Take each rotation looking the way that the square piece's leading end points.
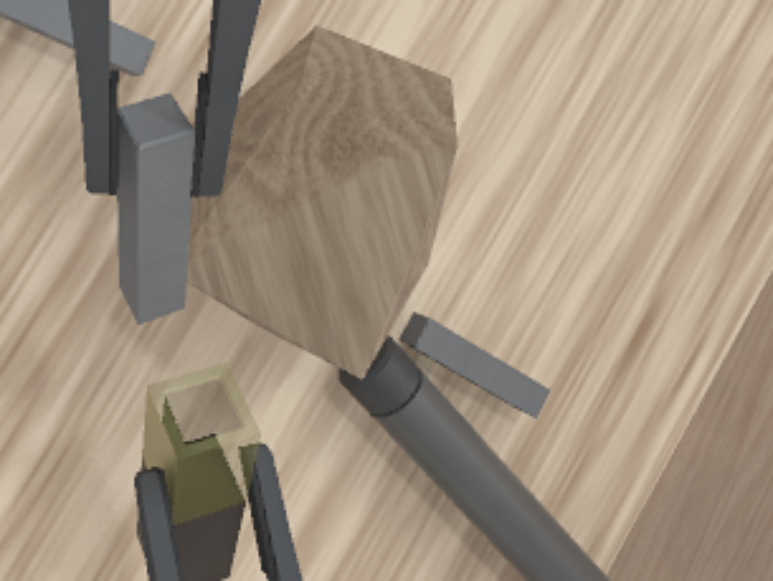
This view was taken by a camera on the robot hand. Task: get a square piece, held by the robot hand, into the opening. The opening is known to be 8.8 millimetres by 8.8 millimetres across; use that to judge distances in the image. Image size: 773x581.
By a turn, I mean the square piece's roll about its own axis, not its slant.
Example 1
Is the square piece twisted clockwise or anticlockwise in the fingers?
Anticlockwise

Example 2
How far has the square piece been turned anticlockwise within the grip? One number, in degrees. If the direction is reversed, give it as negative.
23.6

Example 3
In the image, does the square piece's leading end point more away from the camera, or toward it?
Away
